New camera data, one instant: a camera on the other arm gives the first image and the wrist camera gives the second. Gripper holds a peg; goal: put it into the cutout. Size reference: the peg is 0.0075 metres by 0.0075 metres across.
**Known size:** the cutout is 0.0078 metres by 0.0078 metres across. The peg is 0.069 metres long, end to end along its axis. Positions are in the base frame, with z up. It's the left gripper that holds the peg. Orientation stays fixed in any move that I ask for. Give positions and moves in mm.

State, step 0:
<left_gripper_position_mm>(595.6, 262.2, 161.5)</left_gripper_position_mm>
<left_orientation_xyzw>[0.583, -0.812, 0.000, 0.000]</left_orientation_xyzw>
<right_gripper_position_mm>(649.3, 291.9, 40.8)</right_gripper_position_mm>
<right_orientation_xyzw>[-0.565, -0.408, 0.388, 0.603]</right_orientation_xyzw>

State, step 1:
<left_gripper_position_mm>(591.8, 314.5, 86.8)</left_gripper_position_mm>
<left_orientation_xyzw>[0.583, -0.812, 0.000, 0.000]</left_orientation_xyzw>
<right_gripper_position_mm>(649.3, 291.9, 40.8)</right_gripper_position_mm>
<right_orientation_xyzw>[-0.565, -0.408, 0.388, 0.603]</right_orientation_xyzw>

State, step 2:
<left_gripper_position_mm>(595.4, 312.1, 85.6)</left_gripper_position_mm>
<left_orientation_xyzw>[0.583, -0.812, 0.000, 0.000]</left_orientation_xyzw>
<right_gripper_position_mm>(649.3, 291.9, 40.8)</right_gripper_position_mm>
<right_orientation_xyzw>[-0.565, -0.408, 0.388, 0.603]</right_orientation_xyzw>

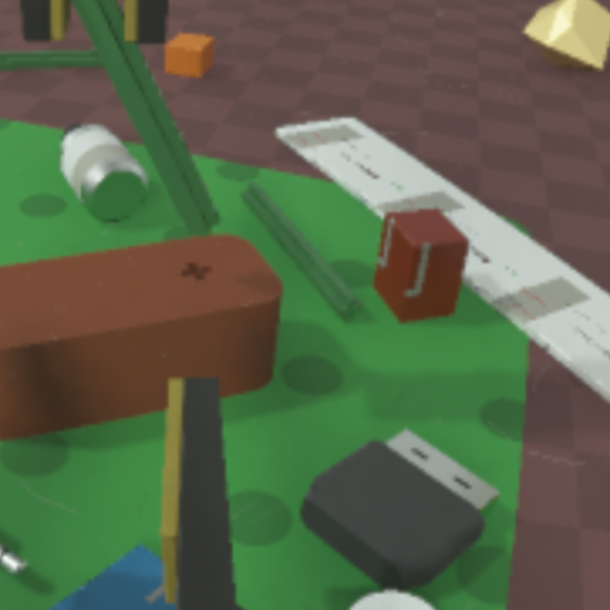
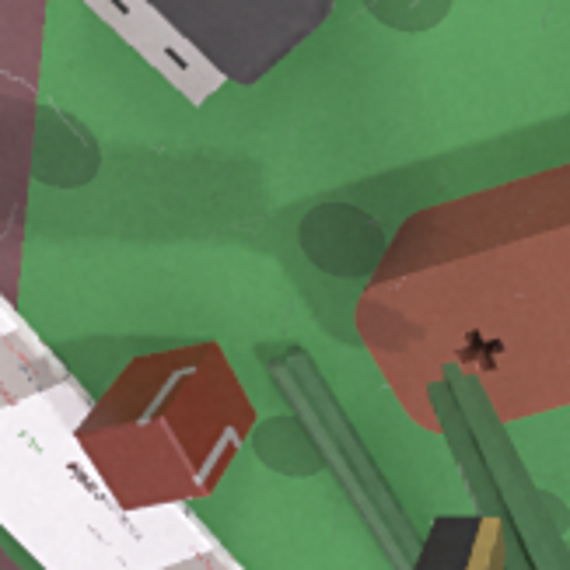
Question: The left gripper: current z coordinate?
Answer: 85.6
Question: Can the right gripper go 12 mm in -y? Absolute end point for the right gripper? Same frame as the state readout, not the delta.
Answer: (649.3, 279.9, 40.8)
